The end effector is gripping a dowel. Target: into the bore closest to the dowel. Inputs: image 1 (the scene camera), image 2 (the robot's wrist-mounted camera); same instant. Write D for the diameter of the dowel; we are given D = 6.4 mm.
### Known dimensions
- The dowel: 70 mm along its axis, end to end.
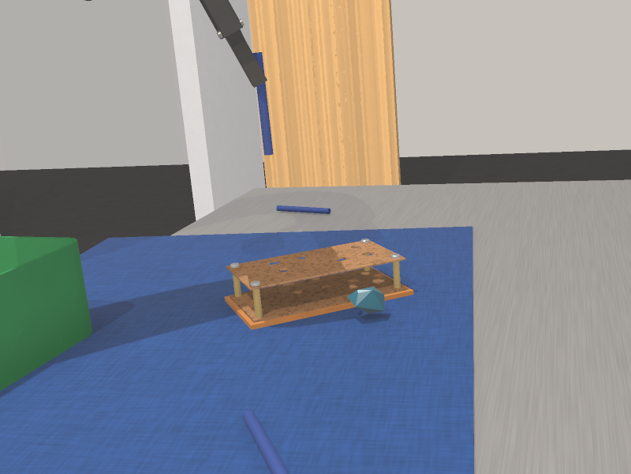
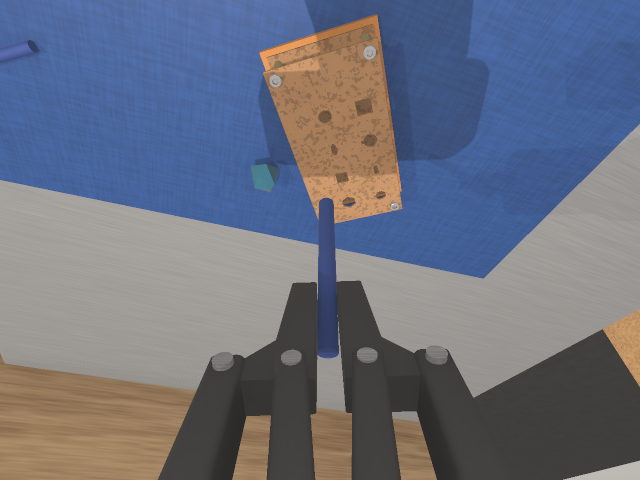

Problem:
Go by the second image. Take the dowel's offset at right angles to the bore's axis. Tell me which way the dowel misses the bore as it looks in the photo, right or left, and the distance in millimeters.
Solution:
Left, 1.6 millimeters
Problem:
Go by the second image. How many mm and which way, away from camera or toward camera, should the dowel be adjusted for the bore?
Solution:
3.3 mm away from the camera.
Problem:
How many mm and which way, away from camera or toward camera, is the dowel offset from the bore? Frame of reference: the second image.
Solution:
3.3 mm toward the camera.
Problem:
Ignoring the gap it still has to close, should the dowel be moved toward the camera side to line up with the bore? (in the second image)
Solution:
No
